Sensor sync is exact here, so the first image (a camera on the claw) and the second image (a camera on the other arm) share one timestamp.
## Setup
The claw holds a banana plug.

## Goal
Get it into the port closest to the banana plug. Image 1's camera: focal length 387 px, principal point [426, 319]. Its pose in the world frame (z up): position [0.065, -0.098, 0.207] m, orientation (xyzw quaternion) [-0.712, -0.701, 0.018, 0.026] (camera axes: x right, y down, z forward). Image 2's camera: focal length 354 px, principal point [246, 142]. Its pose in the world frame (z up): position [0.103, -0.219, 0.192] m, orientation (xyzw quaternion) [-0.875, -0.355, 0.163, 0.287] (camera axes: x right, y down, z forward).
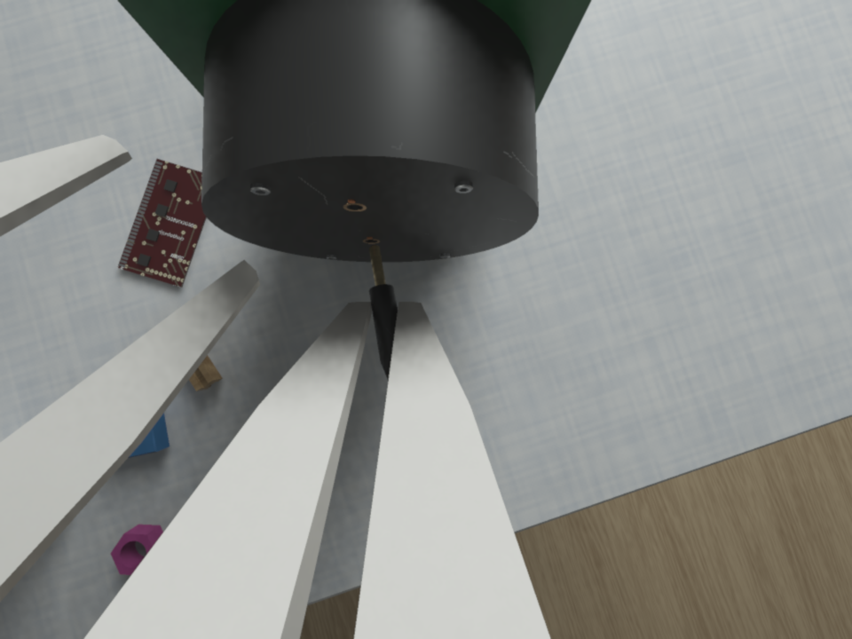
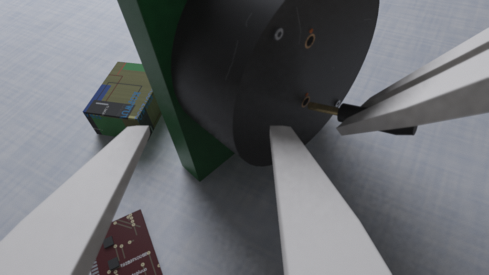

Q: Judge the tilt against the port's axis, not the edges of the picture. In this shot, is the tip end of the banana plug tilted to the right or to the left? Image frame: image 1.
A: It's tilted to the left.

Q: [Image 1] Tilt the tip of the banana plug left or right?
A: Right

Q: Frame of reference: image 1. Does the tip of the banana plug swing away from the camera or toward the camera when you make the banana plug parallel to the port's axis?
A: toward
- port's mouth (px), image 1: [371, 241]
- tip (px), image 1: [374, 246]
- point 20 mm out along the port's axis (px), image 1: [371, 293]
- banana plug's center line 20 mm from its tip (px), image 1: [382, 294]
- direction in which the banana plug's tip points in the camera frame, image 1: [-0.19, -0.93, 0.30]
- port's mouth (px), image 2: [305, 101]
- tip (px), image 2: [308, 105]
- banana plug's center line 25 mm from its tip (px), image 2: [355, 115]
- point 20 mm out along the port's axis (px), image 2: [338, 121]
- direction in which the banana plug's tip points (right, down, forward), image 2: [-0.77, -0.25, 0.59]
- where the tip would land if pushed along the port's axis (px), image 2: [306, 103]
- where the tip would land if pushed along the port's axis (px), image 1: [374, 242]
